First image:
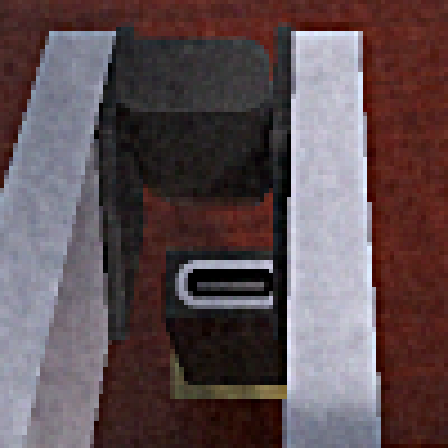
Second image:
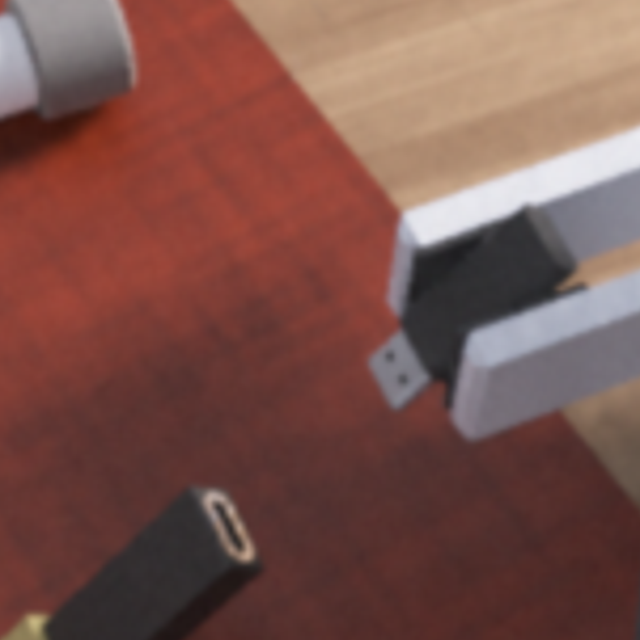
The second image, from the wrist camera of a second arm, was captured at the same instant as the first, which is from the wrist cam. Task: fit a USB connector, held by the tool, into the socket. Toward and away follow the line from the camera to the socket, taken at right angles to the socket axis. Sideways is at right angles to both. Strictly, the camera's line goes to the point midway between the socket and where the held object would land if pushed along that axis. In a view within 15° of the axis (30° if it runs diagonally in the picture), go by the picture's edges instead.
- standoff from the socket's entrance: 30.3 mm
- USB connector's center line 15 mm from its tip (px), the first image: [204, 137]
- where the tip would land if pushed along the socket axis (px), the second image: [228, 526]
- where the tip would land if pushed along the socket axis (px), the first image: [231, 283]
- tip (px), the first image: [215, 194]
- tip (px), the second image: [384, 386]
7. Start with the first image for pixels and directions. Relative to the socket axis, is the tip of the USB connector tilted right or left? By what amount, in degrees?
0°
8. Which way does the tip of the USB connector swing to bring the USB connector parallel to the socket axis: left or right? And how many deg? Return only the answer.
0°
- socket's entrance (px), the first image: [230, 283]
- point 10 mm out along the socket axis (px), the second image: [277, 482]
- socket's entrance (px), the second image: [228, 526]
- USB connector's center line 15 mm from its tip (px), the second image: [469, 309]
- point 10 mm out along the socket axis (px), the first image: [226, 257]
